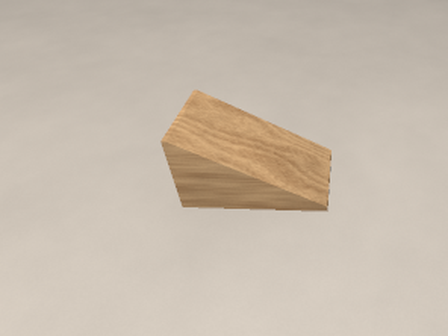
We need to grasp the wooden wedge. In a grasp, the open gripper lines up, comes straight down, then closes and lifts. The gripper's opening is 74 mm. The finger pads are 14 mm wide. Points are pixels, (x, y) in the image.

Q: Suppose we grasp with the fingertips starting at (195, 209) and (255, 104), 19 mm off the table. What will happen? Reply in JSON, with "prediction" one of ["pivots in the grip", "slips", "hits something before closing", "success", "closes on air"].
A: {"prediction": "success"}
